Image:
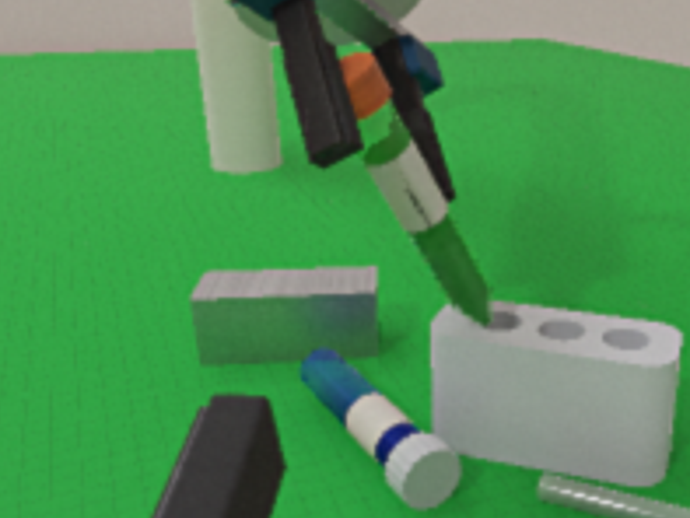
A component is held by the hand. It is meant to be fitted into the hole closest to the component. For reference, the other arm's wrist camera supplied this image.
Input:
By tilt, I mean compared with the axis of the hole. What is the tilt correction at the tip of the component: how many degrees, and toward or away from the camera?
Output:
20° toward the camera

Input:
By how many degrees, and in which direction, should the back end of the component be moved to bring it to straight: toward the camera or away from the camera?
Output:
20°, away from the camera

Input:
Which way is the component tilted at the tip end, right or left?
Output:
Right

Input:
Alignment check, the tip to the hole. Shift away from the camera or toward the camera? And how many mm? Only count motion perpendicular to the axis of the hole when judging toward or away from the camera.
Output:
Hard to tell from this view: somewhere between 1 mm toward and 11 mm away. A closer look or another angle would help.

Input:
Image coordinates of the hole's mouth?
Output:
(499, 321)

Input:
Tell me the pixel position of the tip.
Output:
(486, 323)

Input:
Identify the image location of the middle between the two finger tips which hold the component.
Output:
(391, 182)

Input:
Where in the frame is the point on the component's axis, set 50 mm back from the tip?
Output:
(418, 204)

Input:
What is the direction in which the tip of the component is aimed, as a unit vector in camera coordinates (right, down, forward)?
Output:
[0.35, 0.68, 0.64]

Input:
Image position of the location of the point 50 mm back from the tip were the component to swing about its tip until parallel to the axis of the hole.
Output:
(487, 168)

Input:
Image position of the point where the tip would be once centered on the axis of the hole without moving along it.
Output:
(499, 318)

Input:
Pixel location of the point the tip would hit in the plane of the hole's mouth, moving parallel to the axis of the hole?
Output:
(486, 325)
